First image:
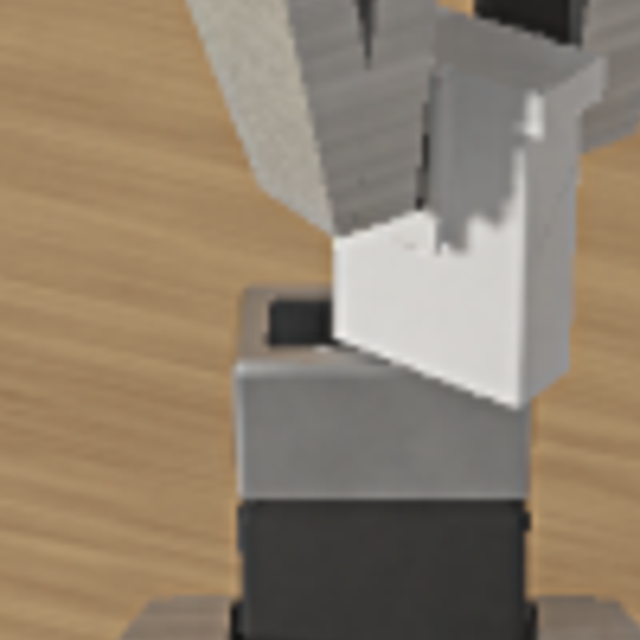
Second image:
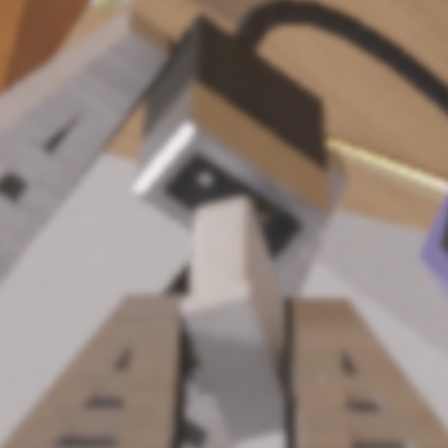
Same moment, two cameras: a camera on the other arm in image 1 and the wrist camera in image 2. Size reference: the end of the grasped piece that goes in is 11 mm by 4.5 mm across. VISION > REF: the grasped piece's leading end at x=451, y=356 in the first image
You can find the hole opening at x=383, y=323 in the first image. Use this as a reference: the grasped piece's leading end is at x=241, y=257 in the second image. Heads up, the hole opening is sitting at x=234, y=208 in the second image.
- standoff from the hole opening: 0.1 mm
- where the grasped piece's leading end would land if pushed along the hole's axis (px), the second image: x=241, y=256
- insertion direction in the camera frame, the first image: [0.00, 0.82, 0.57]

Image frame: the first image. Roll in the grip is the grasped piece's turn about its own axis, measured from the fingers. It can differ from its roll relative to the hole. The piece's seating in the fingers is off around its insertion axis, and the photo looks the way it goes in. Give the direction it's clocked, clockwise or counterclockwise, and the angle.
counterclockwise, 18°

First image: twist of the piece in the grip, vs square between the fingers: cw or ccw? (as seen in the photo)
ccw
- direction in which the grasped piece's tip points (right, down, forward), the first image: [0.00, 0.82, 0.57]
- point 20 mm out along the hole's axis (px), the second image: x=230, y=345
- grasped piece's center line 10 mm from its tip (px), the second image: x=240, y=323

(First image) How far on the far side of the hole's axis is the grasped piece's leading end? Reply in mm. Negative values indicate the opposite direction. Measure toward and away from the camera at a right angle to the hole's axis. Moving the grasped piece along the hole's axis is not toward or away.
-3.3

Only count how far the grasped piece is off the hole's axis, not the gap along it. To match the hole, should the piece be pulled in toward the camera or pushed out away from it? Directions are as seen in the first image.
Pushed out
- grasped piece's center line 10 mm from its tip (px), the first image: x=454, y=171

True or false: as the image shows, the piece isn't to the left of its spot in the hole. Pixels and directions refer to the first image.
True

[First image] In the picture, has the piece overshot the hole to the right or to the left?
It has overshot to the right.

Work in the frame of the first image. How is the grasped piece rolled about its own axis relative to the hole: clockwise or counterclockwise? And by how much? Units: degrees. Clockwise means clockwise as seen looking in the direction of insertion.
36° clockwise

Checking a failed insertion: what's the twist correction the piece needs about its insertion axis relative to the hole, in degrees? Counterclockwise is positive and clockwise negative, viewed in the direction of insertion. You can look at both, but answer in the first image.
36°
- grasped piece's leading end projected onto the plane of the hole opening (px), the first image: x=451, y=359
